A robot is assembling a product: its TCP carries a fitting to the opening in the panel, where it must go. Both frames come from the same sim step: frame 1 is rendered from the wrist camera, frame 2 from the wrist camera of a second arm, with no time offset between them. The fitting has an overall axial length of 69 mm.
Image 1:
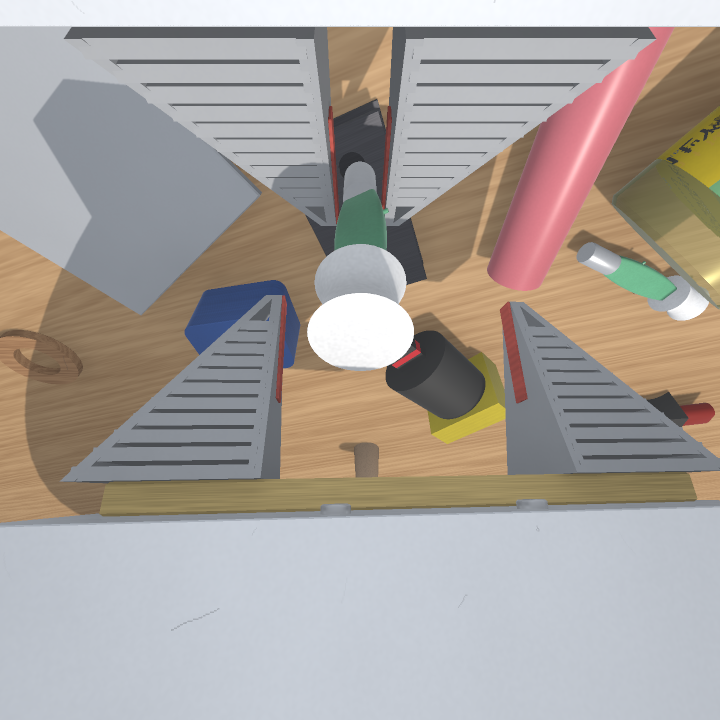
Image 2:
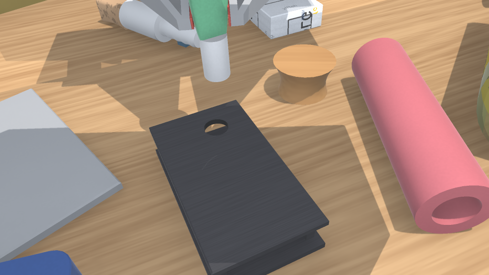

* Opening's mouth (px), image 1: (352, 167)
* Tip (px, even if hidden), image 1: (360, 177)
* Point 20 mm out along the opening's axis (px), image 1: (351, 190)
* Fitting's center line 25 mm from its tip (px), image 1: (360, 216)
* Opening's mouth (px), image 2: (216, 127)
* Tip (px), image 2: (217, 74)
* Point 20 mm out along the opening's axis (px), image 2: (210, 84)
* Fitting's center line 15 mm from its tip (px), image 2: (212, 36)
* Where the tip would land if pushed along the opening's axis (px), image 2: (222, 119)
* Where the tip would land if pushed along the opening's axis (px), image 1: (359, 154)
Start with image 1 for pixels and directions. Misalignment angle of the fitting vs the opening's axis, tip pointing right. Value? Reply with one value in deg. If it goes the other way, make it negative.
0.0
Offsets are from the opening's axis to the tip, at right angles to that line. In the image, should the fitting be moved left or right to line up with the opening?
Left
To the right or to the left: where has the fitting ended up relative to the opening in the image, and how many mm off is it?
To the right, 2.6 mm
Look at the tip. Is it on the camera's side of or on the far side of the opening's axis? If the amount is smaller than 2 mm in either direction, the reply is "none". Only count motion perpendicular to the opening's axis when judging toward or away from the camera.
Camera's side
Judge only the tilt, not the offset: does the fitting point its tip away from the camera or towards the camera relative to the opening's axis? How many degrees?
0.3° towards
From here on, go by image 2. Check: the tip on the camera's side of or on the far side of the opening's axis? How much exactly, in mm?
3.9 mm to the far side
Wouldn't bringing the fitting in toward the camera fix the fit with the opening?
Yes
